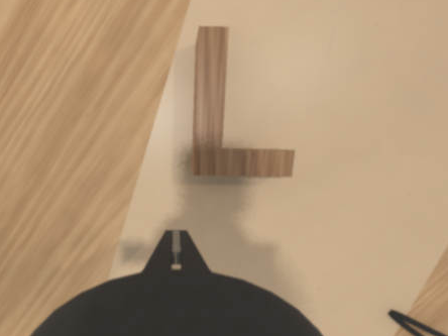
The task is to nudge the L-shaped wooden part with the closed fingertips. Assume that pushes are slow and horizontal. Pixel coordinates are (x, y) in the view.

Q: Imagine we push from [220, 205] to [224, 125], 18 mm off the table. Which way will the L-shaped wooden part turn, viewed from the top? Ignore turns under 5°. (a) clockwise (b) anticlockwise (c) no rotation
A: c
